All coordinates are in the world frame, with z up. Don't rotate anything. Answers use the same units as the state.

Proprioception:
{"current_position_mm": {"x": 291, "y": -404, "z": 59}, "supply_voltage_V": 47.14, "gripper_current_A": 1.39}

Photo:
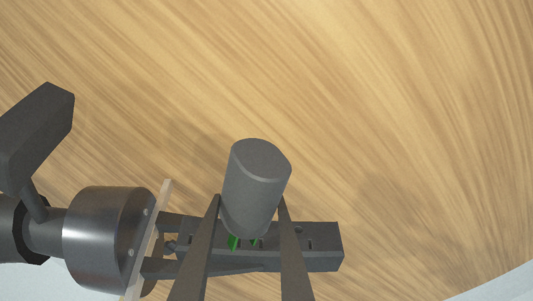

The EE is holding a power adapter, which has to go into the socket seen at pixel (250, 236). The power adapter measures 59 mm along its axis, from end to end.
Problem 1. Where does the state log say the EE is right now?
{"x": 291, "y": -404, "z": 59}
